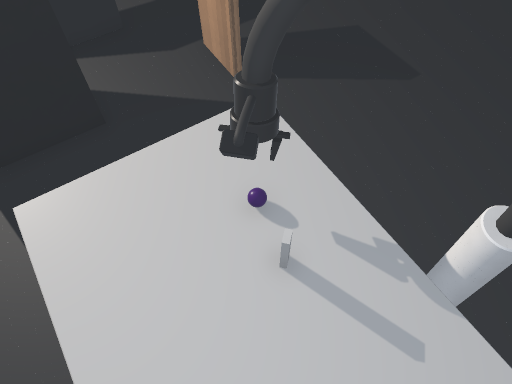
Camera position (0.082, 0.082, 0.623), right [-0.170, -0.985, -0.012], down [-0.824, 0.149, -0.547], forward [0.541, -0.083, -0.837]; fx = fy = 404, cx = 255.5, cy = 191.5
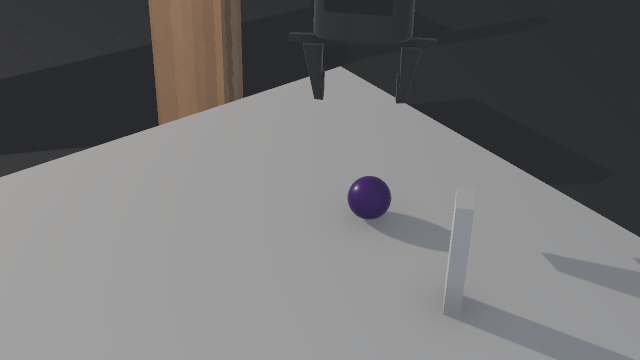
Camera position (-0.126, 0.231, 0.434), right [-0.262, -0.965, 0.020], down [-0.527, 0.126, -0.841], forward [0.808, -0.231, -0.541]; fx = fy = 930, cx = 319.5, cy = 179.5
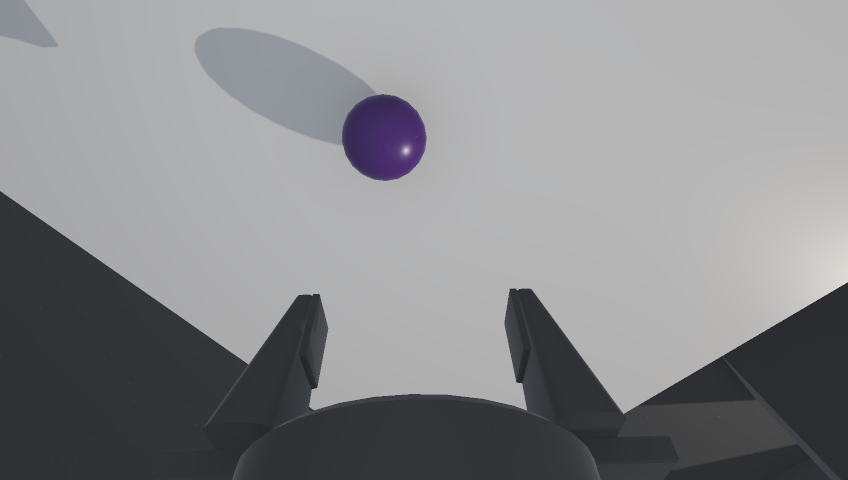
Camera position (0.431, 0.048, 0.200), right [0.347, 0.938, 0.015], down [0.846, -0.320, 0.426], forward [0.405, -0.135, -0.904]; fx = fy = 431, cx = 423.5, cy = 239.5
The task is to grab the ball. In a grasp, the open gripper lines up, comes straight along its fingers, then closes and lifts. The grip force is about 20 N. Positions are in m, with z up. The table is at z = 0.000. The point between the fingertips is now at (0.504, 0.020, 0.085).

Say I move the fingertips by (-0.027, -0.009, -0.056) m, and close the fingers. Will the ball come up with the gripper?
No.

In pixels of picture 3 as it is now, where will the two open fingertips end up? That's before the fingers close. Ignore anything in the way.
(302, 189) and (442, 185)

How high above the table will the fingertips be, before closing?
0.029 m

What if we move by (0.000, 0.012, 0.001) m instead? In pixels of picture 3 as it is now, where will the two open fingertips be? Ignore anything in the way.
(358, 302) and (543, 296)

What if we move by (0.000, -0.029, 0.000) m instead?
(245, 336) and (422, 331)

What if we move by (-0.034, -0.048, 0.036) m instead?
(34, 348) and (291, 340)

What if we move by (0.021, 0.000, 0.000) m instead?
(351, 359) and (523, 354)

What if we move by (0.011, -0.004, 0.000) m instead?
(328, 339) and (504, 334)

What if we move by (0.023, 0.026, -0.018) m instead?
(425, 309) and (582, 305)

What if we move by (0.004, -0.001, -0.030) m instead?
(341, 274) and (491, 270)

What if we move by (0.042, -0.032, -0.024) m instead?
(310, 379) and (449, 375)
